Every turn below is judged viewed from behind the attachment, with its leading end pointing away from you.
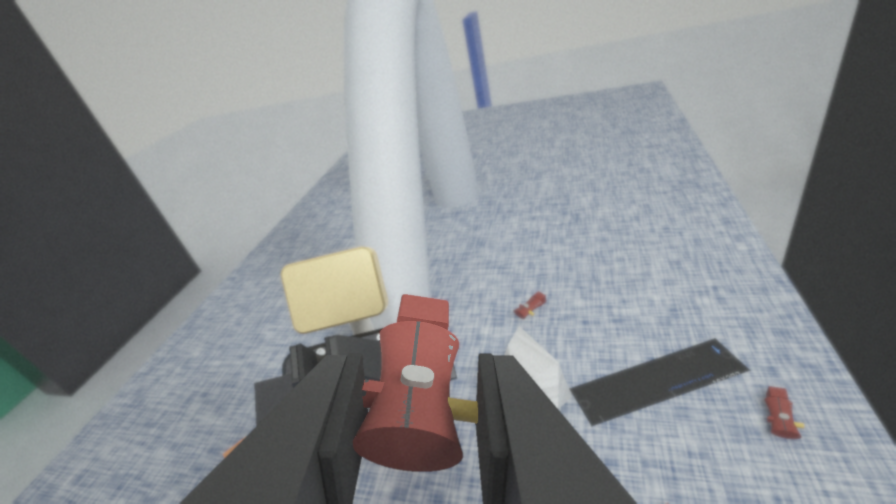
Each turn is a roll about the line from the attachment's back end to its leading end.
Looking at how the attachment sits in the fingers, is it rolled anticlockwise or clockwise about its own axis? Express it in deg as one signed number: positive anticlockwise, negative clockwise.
-10

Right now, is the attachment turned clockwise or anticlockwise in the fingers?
Clockwise
